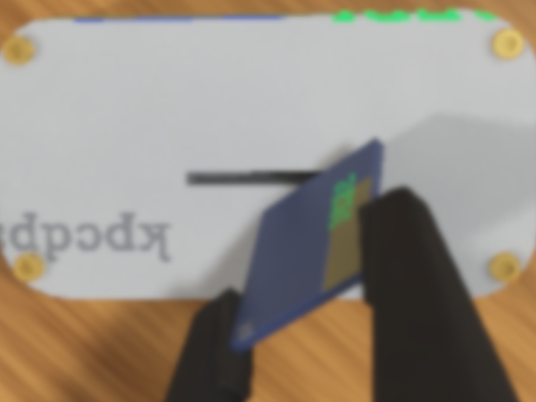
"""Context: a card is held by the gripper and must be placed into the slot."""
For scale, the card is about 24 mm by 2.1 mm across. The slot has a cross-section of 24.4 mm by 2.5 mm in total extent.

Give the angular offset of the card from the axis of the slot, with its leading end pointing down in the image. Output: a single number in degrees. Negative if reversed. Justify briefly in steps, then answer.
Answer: Leading end at [322, 178]
30 mm back along its center line: [299, 303]
If it were straight, that would be at [311, 206]
The difference has a component of 102.4 px down in the image
At about 7.36 px/mm, that's 102.4 / 7.36 = 13.9 mm
Its tail end leans asin(13.9 / 30) = 28° that way, so its leading end points up in the image
=> -28
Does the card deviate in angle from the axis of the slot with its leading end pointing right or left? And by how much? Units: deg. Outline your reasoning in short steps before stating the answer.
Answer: Leading end at [322, 178]
30 mm back along its center line: [299, 303]
If it were straight, that would be at [311, 206]
The difference has a component of 13.9 px left
At about 7.48 px/mm, that's 13.9 / 7.48 = 1.9 mm
Its tail end leans asin(1.9 / 30) = 4° that way, so its leading end points right
=> right, 4 degrees
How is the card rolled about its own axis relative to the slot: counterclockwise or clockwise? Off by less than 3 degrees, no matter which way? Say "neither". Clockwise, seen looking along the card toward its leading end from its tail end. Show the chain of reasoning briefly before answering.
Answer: Across its leading end, its midline runs from [317, 174] to [326, 182]
Matched to the slot, that would run from [321, 172] to [322, 183]
So it's rolled about 38° counterclockwise
=> counterclockwise
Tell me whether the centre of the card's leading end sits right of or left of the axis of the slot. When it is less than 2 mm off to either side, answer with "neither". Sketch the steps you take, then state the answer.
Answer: Leading end at [322, 178], slot at [259, 178]
Gap along the axis ≈ 4.4 mm
Pushed straight in, it lands at [323, 175]
Its miss has a component of 64.3 px right
Scale that way ≈ 6.06 px/mm
Offset = 64.3 / 6.06 = 10.6 mm
=> right
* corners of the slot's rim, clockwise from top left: [185, 171], [332, 170], [332, 185], [186, 186]
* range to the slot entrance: 16.8 cm
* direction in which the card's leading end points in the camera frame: [0.12, -0.57, 0.81]
